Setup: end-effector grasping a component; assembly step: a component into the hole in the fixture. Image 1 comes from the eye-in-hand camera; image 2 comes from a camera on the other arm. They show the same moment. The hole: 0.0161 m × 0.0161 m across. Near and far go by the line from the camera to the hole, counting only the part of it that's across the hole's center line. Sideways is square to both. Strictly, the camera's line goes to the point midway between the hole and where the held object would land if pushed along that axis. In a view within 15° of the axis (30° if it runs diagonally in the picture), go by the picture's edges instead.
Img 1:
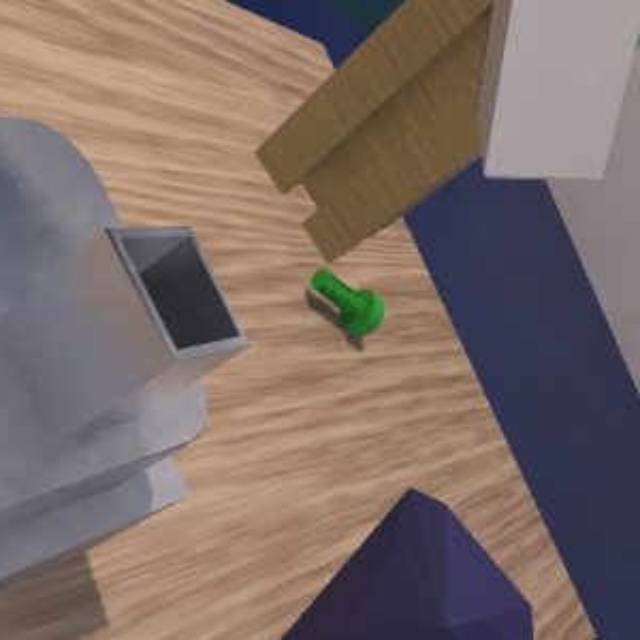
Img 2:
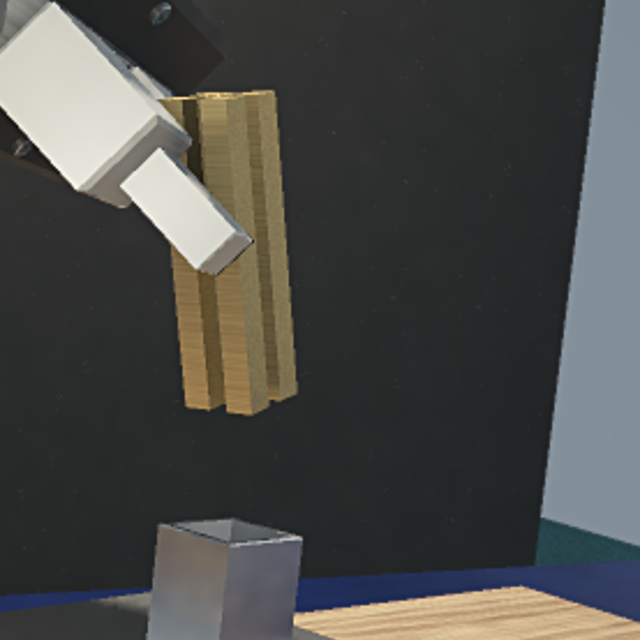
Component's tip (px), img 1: x=326, y=189
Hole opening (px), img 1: x=183, y=289
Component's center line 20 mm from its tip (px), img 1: x=451, y=81
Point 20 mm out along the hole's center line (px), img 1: x=295, y=207
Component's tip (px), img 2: x=242, y=399
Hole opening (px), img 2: x=231, y=530
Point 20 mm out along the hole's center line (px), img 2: x=242, y=426
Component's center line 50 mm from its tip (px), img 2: x=219, y=132
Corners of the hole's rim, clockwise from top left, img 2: x=171, y=524, x=232, y=519, x=290, y=535, x=229, y=542
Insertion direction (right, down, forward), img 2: [-0.12, 0.99, 0.07]
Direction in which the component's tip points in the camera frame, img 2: [0.05, 0.96, 0.27]
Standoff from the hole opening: 25.3 mm
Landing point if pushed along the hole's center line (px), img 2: x=227, y=531
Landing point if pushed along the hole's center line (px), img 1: x=179, y=297

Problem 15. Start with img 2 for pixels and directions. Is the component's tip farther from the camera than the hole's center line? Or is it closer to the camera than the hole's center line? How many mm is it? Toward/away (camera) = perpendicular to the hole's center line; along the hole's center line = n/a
Closer, 2.0 mm

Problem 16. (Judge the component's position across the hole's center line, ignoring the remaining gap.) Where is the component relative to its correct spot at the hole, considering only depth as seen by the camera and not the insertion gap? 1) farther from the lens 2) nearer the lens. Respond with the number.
2

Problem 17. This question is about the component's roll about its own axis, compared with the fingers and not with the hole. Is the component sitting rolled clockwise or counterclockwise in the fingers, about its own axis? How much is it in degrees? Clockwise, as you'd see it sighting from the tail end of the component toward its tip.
Clockwise, 25°

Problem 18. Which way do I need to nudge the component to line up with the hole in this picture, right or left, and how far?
Right, 0.6 mm

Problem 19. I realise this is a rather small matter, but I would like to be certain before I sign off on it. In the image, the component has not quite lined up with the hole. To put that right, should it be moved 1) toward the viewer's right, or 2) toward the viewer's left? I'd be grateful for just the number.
1

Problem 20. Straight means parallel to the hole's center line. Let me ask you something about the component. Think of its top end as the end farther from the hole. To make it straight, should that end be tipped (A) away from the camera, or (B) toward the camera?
A

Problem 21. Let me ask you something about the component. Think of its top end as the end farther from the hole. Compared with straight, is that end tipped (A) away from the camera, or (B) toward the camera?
B

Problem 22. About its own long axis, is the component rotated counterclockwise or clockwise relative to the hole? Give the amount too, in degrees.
Counterclockwise, 10°

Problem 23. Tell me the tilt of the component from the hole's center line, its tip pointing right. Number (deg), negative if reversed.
11

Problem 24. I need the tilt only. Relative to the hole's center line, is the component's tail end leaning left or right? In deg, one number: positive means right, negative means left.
-11

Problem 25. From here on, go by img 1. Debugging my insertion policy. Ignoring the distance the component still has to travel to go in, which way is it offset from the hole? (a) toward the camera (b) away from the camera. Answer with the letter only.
a

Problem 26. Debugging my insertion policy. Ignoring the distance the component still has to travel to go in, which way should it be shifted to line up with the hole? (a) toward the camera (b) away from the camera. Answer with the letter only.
b
